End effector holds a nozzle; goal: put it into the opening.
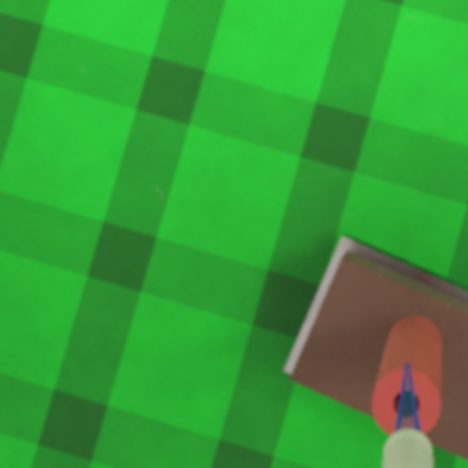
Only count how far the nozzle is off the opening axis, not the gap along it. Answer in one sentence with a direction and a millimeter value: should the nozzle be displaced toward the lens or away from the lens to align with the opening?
It should be displaced 9 mm away from the lens.
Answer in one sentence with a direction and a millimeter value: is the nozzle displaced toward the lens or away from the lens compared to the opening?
It is displaced 9 mm toward the lens.
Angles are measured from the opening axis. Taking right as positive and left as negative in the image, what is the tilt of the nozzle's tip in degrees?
-3°
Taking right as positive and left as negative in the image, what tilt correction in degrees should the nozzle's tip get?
3°
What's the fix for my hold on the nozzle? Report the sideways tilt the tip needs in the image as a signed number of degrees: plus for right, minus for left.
3°
